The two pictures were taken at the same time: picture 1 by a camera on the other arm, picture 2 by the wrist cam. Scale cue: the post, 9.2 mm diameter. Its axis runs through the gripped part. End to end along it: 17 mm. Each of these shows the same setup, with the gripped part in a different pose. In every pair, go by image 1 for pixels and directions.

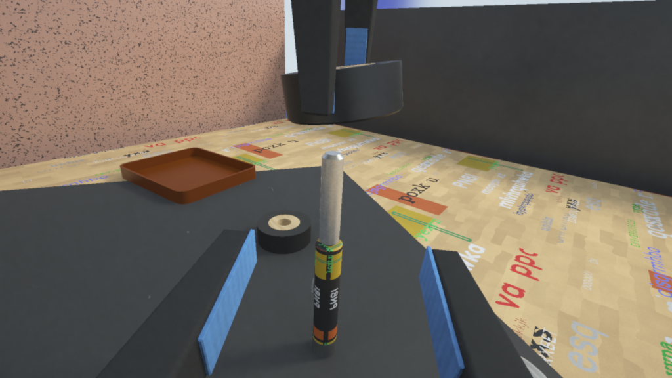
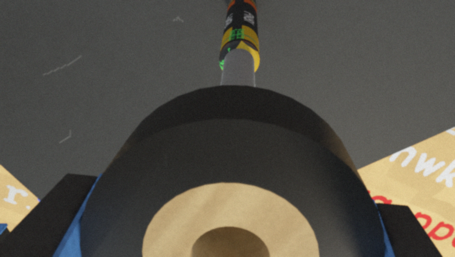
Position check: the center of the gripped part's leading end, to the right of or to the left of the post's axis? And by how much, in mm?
Right, 4 mm
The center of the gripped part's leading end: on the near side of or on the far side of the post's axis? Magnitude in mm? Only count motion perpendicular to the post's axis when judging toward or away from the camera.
0 mm
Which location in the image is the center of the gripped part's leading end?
(344,113)
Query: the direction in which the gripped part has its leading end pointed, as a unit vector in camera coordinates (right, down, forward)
[0.11, 0.92, 0.37]
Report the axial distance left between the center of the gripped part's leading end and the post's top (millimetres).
16 mm

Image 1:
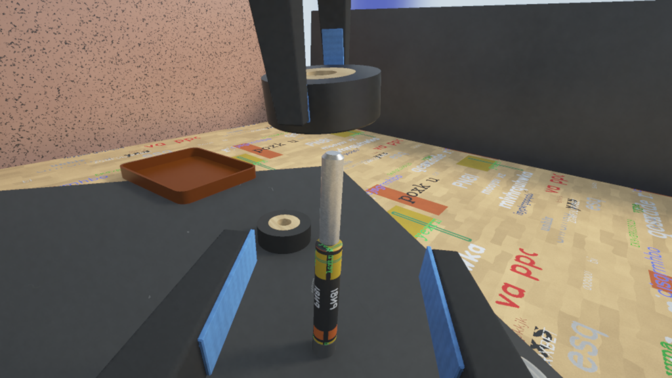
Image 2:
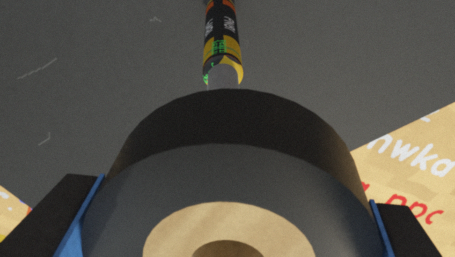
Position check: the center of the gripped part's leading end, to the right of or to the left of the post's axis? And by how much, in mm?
Left, 4 mm
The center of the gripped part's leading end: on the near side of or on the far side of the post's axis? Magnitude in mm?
Far side, 2 mm
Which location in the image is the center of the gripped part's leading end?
(324,116)
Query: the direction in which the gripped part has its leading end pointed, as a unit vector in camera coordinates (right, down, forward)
[0.05, 0.88, 0.47]
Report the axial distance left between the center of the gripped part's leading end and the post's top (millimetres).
14 mm

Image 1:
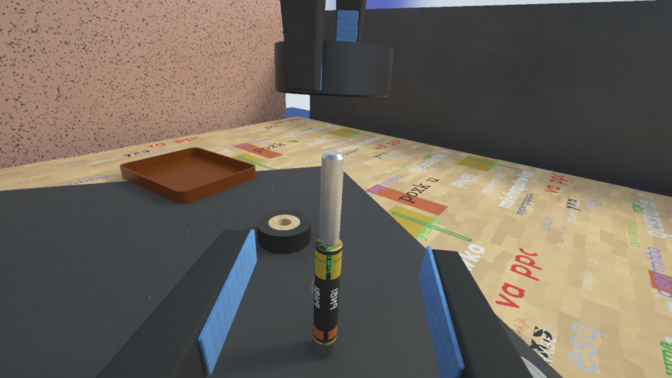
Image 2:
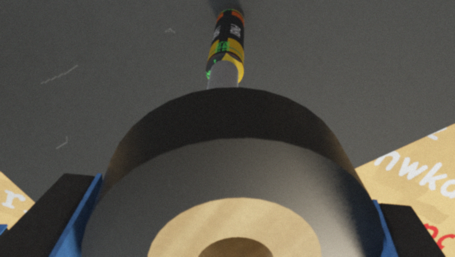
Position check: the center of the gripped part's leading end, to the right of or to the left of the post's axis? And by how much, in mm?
Left, 1 mm
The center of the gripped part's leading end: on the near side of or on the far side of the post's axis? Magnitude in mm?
Far side, 4 mm
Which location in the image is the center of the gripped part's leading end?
(332,94)
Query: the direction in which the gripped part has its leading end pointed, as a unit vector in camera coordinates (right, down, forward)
[-0.05, 0.95, 0.31]
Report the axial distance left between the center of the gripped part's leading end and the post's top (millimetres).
23 mm

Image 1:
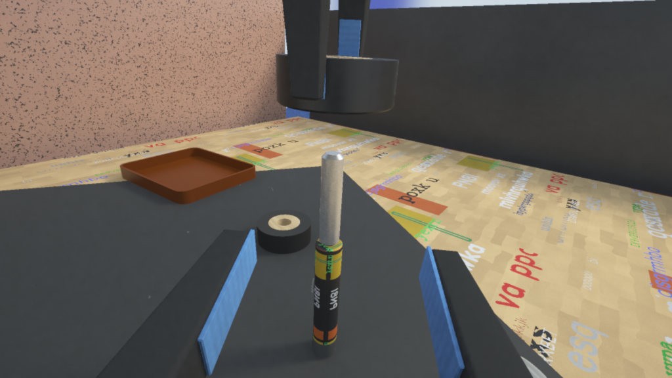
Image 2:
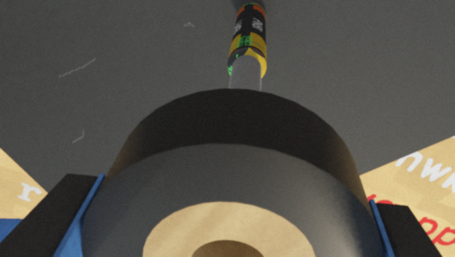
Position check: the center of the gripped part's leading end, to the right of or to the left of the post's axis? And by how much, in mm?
0 mm
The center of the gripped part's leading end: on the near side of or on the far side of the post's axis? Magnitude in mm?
0 mm
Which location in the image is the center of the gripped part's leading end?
(335,103)
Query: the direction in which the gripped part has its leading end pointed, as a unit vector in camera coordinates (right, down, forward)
[-0.05, 0.92, 0.40]
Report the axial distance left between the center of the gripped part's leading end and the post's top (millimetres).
20 mm

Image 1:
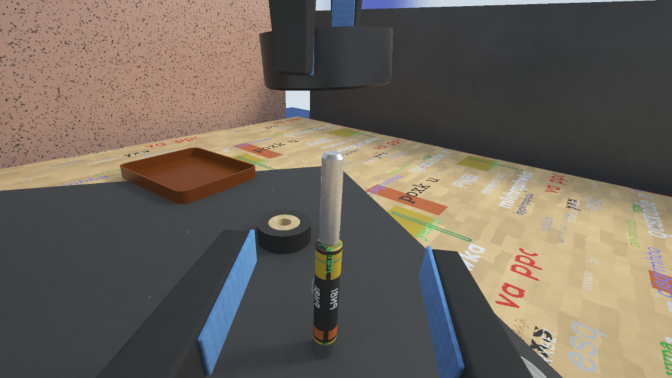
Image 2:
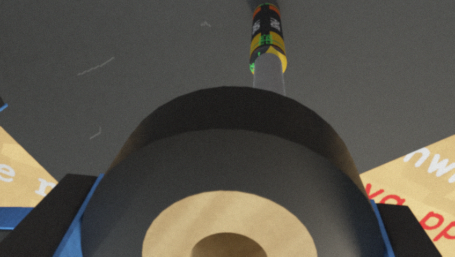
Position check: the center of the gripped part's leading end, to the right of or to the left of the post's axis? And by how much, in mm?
Left, 3 mm
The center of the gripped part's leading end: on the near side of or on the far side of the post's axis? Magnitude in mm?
Near side, 6 mm
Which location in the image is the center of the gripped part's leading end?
(328,84)
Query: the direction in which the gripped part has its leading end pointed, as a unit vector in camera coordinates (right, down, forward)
[0.04, 0.92, 0.38]
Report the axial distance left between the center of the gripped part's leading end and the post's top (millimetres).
27 mm

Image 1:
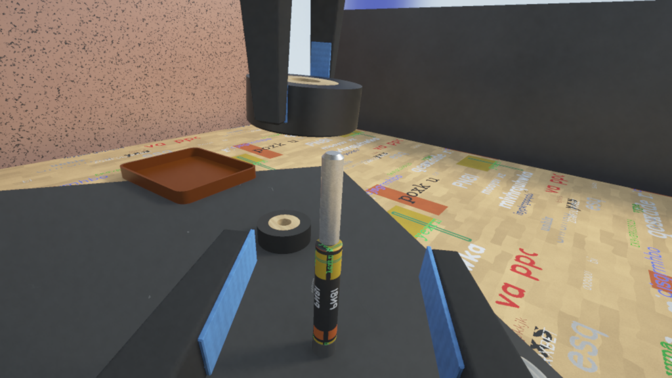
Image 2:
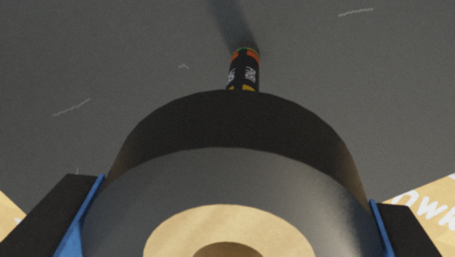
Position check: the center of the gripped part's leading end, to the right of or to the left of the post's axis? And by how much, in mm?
Left, 13 mm
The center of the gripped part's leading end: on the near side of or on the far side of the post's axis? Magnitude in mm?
Far side, 5 mm
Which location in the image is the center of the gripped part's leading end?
(302,122)
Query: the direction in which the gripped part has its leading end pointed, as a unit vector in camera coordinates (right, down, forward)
[-0.10, 0.91, 0.40]
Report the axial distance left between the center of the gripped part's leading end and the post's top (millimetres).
11 mm
